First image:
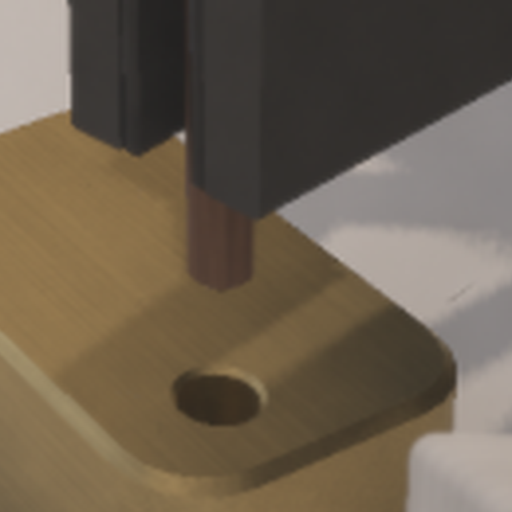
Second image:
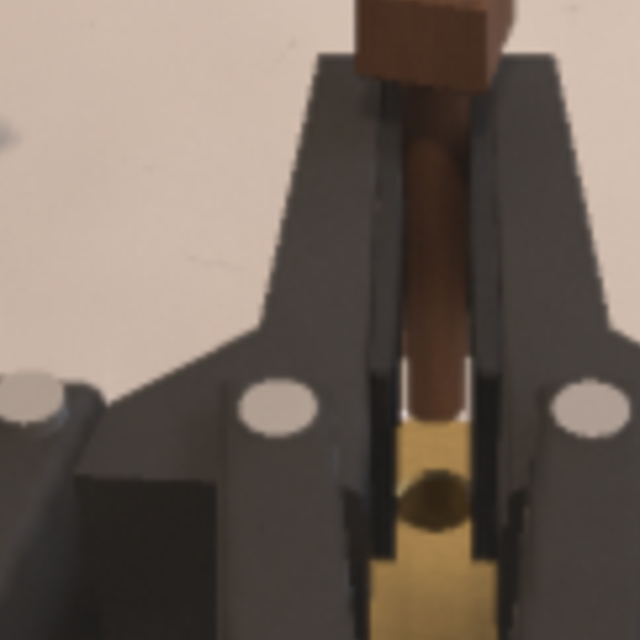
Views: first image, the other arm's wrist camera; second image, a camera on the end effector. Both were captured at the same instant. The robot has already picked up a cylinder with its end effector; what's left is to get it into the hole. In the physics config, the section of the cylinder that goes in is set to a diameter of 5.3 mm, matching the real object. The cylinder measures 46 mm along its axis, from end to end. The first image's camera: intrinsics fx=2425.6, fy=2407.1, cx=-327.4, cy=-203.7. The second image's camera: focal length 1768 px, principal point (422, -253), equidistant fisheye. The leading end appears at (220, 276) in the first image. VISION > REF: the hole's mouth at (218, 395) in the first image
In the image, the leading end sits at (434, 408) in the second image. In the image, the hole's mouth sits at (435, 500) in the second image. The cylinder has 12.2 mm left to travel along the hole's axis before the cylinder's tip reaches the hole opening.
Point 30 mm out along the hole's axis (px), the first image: (222, 88)
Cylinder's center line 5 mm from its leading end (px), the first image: (220, 224)
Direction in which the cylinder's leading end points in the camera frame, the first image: [0.09, 0.91, 0.42]
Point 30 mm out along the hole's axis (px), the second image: (433, 254)
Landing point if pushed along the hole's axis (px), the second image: (435, 500)
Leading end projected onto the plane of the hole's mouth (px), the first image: (219, 395)
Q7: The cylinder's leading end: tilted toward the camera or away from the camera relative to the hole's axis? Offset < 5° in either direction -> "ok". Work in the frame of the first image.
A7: ok
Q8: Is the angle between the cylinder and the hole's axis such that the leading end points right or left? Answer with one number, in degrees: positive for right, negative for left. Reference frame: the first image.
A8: 0
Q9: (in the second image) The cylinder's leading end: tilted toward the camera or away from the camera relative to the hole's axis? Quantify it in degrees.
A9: 0°
